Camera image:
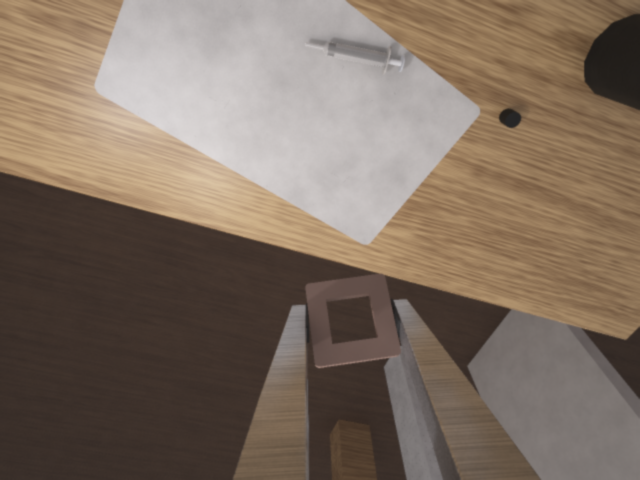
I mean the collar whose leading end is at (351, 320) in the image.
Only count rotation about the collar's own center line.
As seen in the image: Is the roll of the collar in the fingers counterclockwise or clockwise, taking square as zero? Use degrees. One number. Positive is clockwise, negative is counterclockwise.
-4.6
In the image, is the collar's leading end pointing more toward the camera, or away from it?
away
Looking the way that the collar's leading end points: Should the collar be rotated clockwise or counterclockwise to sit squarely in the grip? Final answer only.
clockwise
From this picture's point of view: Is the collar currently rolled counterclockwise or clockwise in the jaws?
counterclockwise
